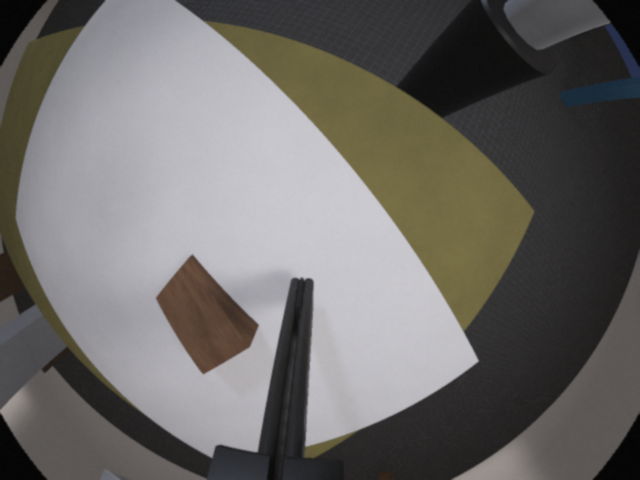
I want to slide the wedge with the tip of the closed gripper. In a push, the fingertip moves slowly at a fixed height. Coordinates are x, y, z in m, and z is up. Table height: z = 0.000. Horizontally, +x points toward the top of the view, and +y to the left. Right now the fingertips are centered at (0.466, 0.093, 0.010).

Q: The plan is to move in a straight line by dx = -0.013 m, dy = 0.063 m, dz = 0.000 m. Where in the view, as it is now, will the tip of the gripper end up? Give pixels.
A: (209, 304)

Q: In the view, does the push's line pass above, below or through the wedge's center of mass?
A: Above it

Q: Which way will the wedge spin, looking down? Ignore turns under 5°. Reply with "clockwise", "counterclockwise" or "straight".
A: counterclockwise

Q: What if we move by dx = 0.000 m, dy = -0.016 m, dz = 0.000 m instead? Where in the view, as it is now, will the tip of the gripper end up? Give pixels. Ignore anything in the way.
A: (329, 292)

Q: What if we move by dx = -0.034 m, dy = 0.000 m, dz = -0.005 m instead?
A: (304, 334)
